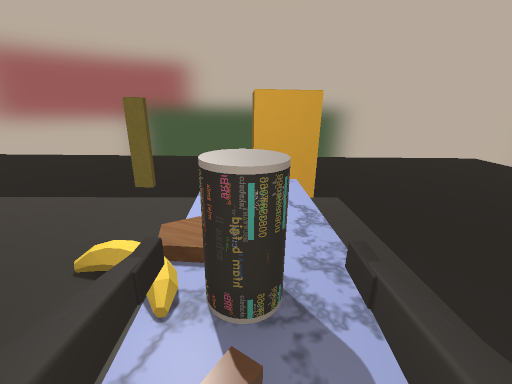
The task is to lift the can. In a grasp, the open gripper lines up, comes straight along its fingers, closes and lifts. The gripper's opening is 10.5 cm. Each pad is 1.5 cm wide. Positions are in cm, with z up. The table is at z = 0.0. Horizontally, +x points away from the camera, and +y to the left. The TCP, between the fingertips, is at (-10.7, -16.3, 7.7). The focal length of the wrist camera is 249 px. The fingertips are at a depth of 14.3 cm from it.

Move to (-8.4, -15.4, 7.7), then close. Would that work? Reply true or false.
false
